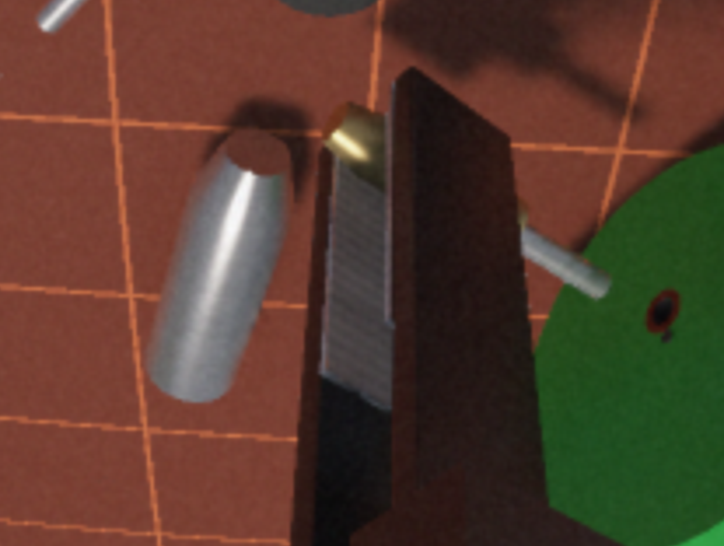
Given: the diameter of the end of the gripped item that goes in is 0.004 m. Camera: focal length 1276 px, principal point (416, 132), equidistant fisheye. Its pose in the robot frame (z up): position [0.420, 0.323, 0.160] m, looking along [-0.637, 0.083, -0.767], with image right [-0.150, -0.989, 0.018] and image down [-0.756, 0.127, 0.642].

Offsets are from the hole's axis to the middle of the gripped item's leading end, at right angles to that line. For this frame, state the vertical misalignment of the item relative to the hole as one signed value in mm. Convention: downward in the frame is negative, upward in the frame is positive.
-1.3 mm

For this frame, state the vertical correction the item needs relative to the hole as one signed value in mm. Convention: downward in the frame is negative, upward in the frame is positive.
+1.3 mm

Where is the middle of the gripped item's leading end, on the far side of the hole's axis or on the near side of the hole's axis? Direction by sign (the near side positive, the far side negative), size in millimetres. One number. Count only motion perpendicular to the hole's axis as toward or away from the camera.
0.9

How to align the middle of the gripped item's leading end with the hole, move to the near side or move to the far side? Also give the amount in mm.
far side, 0.9 mm

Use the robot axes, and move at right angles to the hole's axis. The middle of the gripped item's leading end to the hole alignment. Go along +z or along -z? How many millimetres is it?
-z, 1.4 mm

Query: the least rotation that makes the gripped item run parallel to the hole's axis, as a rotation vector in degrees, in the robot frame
[2, -2, 0]

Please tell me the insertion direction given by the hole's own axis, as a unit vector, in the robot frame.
[-0.73, -0.68, 0.00]

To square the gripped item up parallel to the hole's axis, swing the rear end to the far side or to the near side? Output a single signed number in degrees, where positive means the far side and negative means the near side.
-3

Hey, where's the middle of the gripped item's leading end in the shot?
(604, 287)

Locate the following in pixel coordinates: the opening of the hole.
(662, 311)

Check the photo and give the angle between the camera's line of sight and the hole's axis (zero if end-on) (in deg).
52 degrees

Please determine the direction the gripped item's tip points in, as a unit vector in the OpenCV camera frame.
[0.78, 0.50, 0.37]

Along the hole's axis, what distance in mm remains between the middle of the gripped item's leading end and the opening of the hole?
11.8 mm

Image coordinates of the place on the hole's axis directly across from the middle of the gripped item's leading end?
(605, 277)

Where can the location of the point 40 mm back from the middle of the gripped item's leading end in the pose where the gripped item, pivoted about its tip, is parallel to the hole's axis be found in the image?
(375, 154)

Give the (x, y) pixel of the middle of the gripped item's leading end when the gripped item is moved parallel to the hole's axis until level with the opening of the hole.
(661, 320)

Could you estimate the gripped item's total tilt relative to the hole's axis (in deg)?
3 degrees
